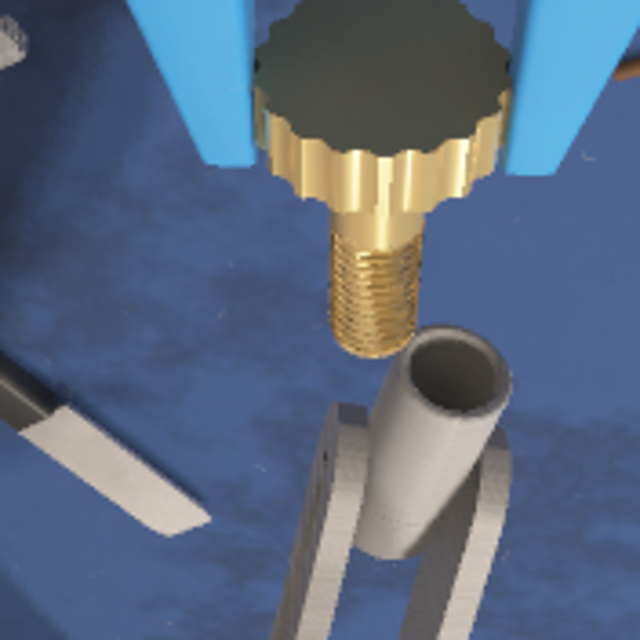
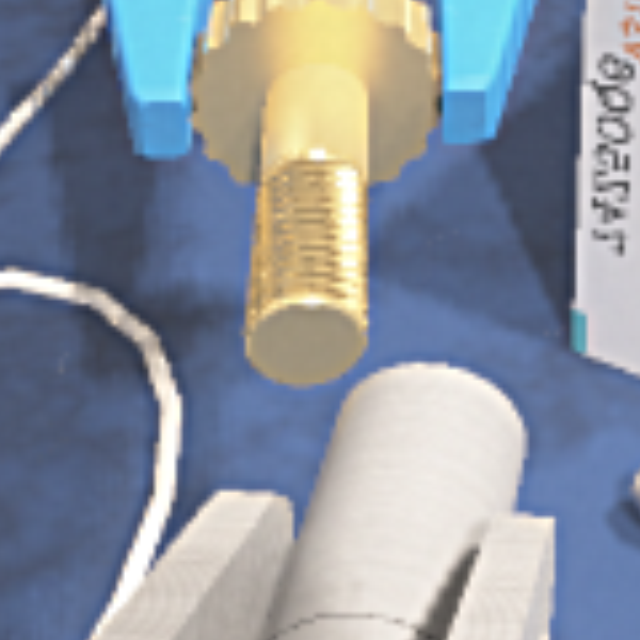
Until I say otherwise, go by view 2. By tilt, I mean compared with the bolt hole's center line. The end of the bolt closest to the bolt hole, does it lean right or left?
It leans right.
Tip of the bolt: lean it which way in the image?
Left
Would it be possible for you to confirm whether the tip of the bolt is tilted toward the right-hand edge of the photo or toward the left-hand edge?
It is tilted toward the right-hand edge.
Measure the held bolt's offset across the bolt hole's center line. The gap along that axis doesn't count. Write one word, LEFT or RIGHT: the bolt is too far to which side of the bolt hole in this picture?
LEFT
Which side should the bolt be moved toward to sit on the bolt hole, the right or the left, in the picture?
right
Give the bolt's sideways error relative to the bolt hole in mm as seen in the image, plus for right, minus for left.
-14 mm
